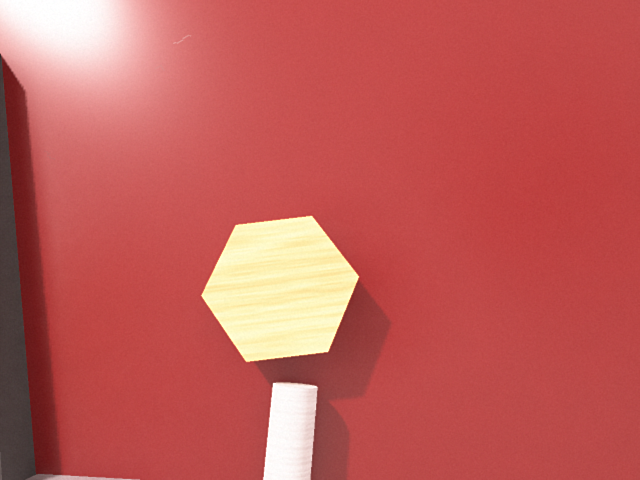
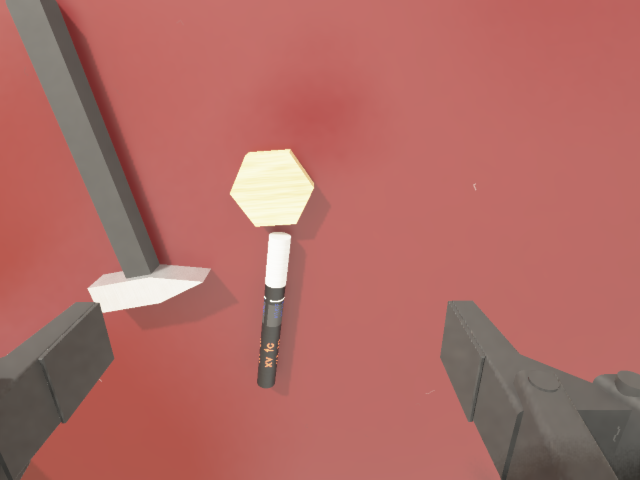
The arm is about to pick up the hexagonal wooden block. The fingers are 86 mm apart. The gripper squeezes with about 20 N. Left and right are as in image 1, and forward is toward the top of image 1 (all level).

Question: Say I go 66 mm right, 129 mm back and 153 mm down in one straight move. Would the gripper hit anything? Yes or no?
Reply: No
